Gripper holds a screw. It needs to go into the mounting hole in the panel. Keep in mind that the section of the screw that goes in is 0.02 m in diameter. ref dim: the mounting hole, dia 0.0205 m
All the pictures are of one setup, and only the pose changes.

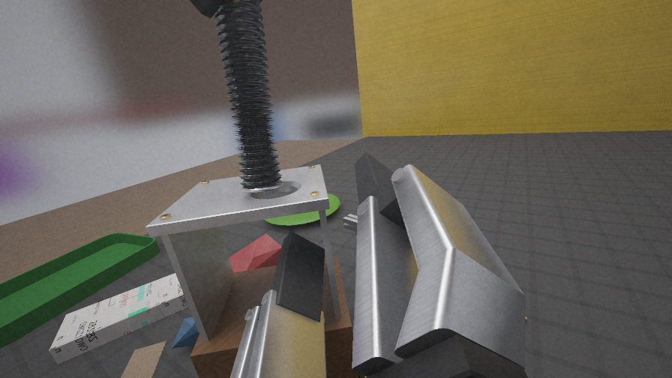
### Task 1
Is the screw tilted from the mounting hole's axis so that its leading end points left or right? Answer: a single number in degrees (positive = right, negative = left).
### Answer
-5
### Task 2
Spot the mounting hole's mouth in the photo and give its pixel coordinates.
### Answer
(276, 189)
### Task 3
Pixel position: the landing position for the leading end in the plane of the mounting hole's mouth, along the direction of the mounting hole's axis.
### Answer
(263, 191)
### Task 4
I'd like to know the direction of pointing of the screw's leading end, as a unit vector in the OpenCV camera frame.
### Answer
[0.08, 0.97, 0.22]

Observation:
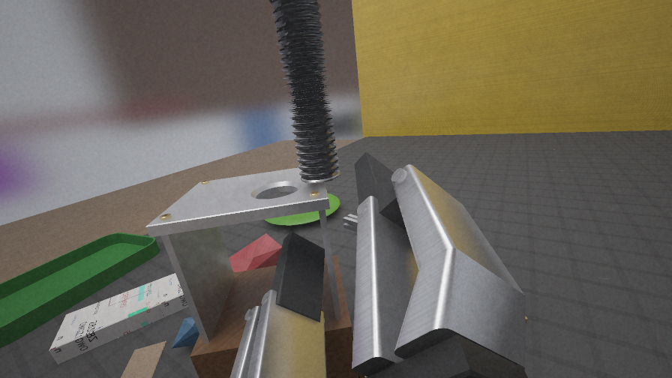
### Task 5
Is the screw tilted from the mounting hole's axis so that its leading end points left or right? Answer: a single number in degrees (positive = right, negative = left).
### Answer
0
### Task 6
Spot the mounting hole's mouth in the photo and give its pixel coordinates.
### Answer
(276, 189)
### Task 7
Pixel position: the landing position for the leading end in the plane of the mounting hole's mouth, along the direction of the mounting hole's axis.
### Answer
(321, 182)
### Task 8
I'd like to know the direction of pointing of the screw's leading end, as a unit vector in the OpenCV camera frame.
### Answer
[0.12, 0.93, 0.35]

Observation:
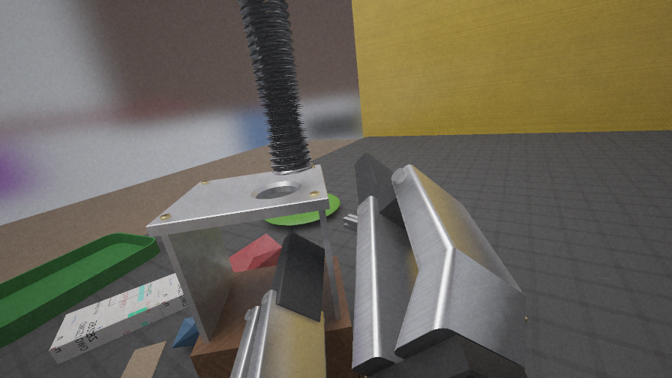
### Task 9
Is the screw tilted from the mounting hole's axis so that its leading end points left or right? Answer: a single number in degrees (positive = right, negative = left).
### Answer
-1
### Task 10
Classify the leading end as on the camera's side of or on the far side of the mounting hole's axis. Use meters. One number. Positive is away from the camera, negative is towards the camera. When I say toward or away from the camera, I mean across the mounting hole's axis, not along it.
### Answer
-0.0028
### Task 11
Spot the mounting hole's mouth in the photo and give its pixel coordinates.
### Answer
(276, 189)
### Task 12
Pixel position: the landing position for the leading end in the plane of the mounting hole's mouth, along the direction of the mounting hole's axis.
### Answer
(296, 187)
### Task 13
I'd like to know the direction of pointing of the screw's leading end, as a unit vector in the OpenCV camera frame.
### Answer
[0.13, 0.95, 0.28]

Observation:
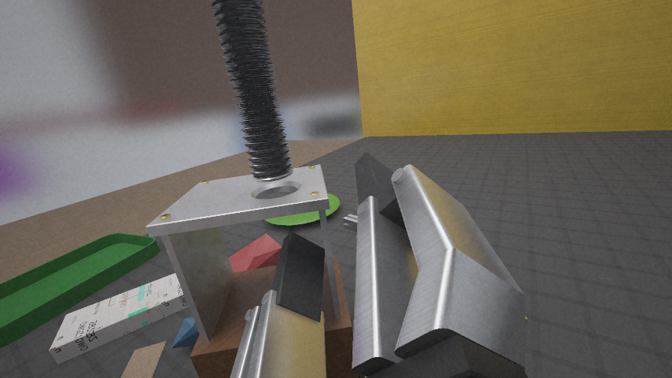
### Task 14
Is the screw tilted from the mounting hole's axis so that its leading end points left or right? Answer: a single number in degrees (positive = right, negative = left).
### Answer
0
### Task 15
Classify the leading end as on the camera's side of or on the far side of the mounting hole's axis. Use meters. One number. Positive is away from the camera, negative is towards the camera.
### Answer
0.0000
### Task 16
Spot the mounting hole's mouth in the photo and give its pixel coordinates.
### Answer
(276, 189)
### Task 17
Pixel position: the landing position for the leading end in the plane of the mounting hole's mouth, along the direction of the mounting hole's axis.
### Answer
(276, 189)
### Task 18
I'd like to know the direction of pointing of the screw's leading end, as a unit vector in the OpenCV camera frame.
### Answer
[0.12, 0.93, 0.34]

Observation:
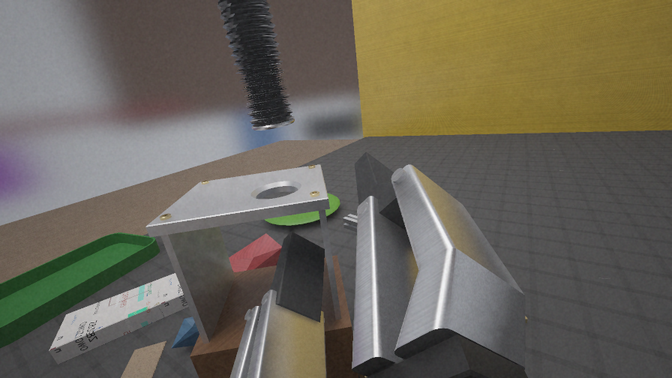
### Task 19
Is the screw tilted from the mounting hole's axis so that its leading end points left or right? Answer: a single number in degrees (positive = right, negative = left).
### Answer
3
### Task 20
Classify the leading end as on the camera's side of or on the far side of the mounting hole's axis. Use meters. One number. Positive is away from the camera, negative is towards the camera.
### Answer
-0.0014
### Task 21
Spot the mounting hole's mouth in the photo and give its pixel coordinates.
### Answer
(276, 189)
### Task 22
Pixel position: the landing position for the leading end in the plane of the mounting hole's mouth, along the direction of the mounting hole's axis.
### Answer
(286, 188)
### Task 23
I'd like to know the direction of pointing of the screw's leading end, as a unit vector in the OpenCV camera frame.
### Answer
[0.16, 0.91, 0.39]

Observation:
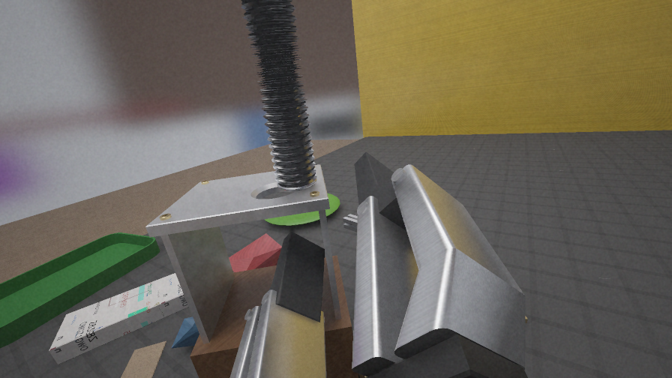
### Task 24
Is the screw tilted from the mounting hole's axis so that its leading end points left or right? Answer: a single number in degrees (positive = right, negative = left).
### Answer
-1
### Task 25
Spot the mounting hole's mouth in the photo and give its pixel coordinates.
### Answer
(276, 189)
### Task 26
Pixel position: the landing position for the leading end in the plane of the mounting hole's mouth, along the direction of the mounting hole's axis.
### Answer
(298, 186)
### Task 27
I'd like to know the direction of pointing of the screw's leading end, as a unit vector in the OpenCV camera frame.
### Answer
[0.09, 0.90, 0.43]

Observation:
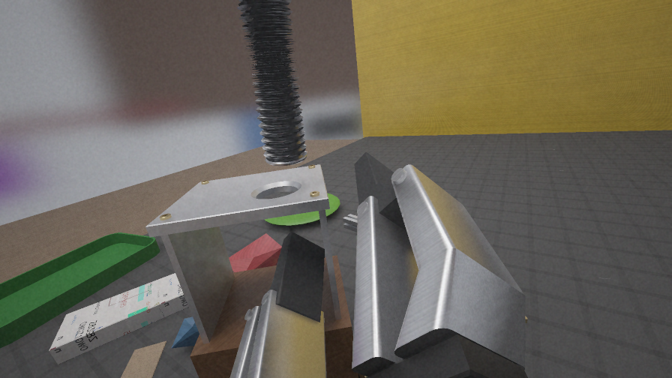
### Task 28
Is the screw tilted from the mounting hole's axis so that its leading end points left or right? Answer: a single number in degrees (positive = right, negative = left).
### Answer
-2
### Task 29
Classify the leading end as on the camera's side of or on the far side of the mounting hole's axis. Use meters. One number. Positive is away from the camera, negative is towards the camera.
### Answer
-0.0020
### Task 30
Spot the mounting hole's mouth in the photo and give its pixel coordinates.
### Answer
(276, 189)
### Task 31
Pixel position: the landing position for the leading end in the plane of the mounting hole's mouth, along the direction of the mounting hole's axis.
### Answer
(291, 187)
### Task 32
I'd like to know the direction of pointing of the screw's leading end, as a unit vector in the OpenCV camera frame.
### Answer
[0.05, 0.89, 0.45]

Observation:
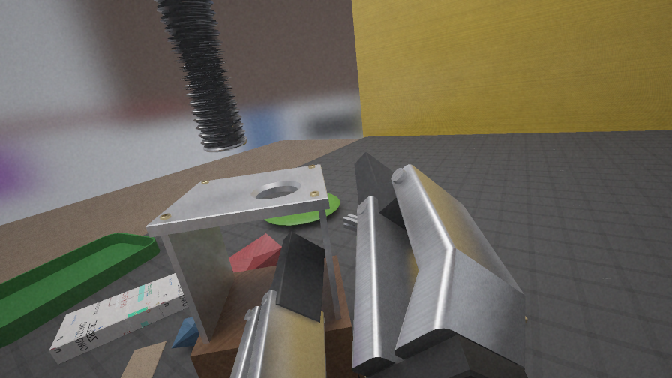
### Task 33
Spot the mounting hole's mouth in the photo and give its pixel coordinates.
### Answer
(276, 189)
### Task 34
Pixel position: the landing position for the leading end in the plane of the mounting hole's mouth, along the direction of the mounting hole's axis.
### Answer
(238, 194)
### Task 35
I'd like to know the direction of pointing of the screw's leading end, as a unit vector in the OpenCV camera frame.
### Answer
[0.10, 0.89, 0.45]
